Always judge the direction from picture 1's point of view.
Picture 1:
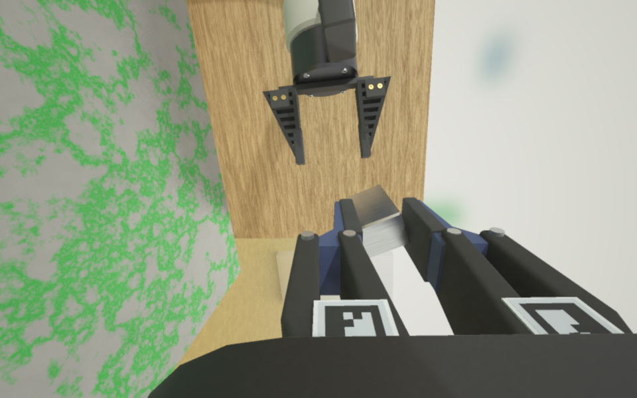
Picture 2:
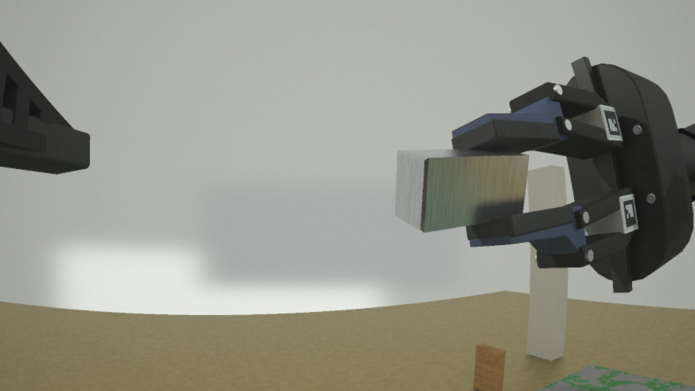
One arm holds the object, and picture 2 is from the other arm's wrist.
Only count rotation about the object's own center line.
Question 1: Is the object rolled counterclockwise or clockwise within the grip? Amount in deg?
counterclockwise, 22°
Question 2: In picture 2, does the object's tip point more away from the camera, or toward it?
toward
